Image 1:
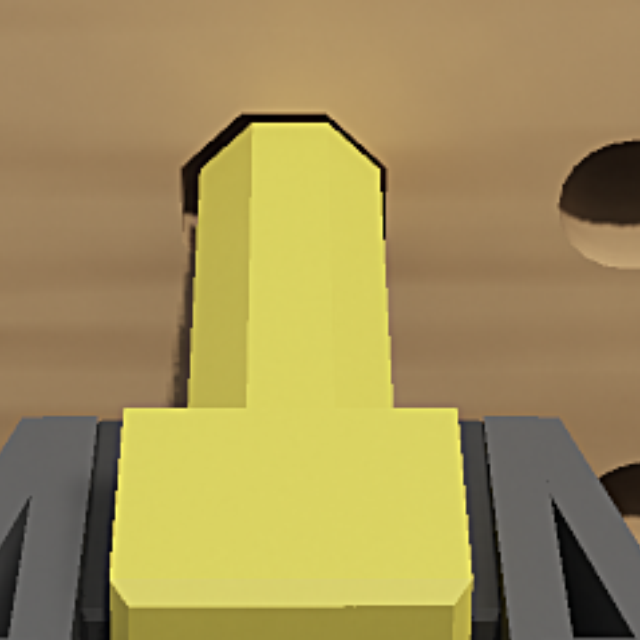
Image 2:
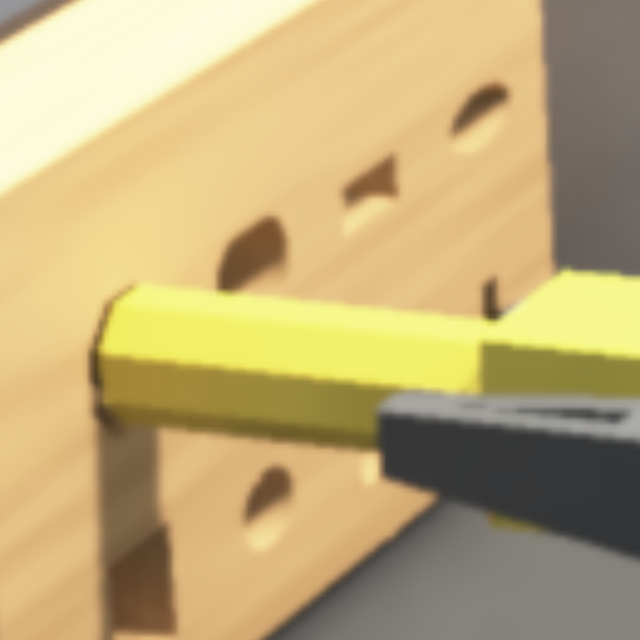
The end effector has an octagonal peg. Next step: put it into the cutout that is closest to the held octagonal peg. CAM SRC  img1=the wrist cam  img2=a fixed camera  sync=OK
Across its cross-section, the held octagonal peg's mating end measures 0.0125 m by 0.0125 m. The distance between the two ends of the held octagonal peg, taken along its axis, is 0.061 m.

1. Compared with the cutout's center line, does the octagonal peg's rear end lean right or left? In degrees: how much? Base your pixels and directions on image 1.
0°
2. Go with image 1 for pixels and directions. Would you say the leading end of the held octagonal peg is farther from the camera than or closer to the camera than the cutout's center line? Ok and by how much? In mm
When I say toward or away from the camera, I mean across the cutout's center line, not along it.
0.6 mm closer
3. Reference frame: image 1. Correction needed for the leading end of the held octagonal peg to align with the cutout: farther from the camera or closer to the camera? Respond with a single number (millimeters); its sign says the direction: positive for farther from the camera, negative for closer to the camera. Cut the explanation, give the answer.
0.6
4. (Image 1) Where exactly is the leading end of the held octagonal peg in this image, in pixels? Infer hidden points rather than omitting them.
(290, 199)
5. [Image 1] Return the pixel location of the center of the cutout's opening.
(283, 205)
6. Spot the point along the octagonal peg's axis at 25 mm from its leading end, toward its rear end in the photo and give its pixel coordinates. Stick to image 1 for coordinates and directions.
(290, 383)
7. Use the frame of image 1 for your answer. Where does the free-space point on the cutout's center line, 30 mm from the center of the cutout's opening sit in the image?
(282, 431)
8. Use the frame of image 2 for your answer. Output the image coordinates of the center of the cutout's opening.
(125, 362)
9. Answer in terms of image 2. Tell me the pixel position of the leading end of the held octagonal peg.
(128, 355)
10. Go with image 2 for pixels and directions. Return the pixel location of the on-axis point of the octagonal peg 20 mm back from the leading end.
(309, 375)
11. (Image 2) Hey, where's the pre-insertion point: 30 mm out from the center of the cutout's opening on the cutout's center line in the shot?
(399, 392)
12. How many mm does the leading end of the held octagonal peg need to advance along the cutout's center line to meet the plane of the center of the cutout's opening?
0.2 mm
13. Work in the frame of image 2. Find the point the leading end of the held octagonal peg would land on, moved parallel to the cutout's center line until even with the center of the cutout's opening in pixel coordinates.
(126, 355)
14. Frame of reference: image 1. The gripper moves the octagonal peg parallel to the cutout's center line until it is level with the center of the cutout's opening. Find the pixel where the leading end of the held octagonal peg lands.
(290, 198)
